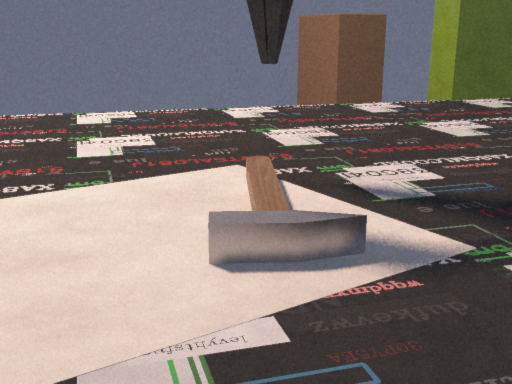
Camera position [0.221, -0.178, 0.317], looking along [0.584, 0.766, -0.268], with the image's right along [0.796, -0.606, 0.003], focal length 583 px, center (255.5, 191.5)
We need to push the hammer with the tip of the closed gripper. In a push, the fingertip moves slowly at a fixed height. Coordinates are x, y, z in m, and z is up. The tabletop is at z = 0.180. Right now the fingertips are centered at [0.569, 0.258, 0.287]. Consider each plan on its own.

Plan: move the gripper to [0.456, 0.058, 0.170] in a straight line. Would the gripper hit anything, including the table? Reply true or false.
true

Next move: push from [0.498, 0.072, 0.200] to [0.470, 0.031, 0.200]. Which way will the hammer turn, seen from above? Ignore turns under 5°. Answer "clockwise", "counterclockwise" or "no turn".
clockwise

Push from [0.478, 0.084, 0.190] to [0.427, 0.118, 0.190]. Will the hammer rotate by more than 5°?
Yes

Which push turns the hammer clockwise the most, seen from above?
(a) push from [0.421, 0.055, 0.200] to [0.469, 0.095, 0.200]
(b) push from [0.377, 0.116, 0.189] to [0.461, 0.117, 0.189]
(b)

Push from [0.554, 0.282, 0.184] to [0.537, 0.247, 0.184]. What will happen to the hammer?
It slides along with almost no turn.

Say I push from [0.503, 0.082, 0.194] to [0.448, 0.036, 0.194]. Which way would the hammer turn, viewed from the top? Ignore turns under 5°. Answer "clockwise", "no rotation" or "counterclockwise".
clockwise

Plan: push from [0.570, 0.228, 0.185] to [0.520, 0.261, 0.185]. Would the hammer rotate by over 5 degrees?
Yes

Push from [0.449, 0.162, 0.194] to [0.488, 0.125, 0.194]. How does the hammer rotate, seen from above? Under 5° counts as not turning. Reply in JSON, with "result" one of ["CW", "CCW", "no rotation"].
{"result": "CW"}

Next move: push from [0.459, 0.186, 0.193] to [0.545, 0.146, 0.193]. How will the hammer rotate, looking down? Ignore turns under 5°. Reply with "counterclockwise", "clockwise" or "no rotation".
clockwise

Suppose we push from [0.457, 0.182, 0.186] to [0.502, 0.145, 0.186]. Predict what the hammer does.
It slides, and turns clockwise by about 25° (seen from above).
